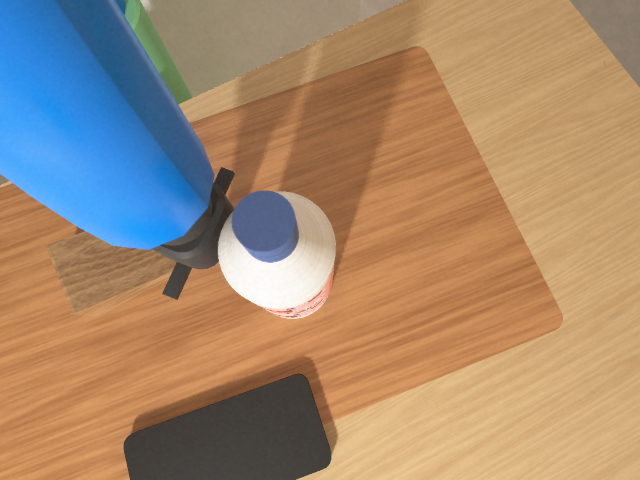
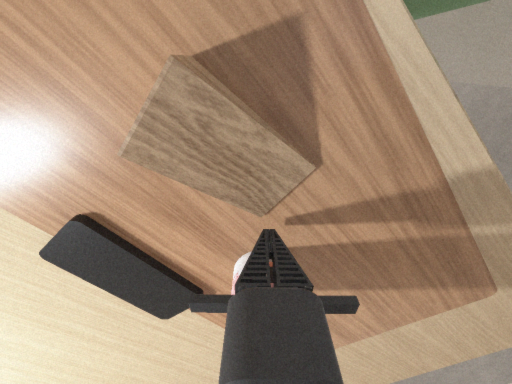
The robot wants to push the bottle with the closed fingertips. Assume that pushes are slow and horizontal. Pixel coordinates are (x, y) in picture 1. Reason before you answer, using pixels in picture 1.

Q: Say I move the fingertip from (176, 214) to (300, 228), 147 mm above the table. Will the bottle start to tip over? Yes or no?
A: Center of mass: (285, 263)
The push is 147 mm up, and the edge of the base is 33 mm past the center of mass.
Tipping takes table friction over about 0.2, and most tables have more.
Answer: Yes
